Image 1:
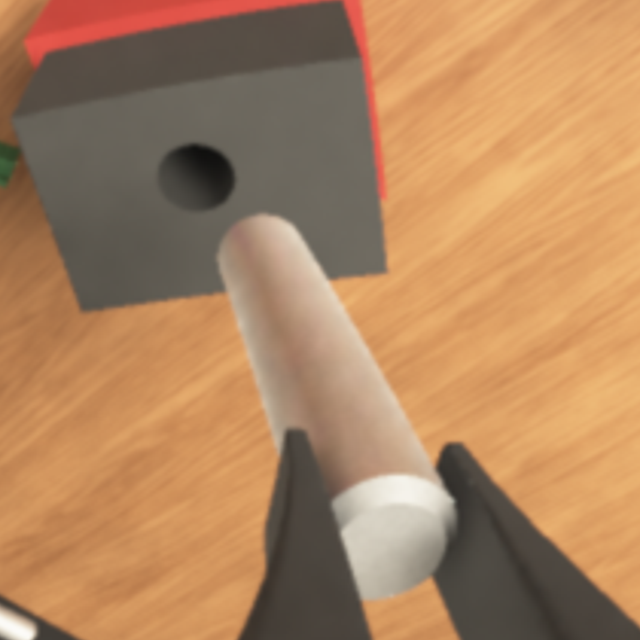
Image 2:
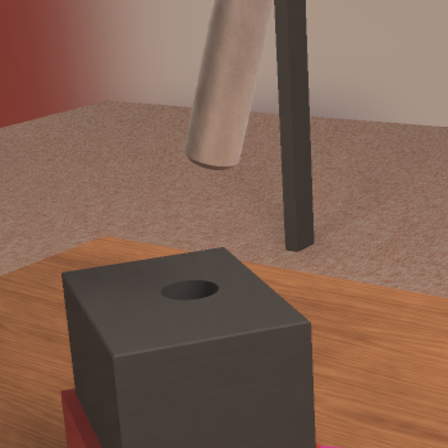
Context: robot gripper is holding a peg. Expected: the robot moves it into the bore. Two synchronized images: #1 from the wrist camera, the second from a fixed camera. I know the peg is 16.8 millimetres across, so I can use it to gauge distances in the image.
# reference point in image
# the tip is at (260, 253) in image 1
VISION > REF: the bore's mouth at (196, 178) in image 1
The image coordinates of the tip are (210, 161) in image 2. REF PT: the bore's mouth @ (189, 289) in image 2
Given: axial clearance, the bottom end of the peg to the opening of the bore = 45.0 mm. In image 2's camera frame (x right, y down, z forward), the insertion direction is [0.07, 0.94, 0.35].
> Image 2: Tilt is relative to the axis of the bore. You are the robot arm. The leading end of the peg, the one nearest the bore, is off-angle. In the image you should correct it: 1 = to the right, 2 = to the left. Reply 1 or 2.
1

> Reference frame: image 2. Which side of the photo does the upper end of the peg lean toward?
The right.

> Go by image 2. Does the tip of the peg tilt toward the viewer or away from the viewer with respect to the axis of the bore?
away

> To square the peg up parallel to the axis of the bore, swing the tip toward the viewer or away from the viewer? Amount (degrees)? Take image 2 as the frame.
toward, 7 deg

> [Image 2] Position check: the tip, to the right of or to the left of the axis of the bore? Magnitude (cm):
right, 0.93 cm

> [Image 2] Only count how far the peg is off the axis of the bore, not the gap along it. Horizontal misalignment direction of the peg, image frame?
right

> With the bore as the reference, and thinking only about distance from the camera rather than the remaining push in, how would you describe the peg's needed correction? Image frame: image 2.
Further from the camera

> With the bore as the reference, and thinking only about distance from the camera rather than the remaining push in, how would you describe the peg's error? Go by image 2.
Closer to the camera than the target
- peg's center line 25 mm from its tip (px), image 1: (282, 302)
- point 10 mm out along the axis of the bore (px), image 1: (194, 198)
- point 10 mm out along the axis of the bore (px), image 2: (187, 260)
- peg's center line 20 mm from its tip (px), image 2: (223, 97)
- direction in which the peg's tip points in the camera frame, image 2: [-0.18, 0.87, 0.45]
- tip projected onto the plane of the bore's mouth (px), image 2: (220, 302)
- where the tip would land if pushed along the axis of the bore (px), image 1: (258, 149)
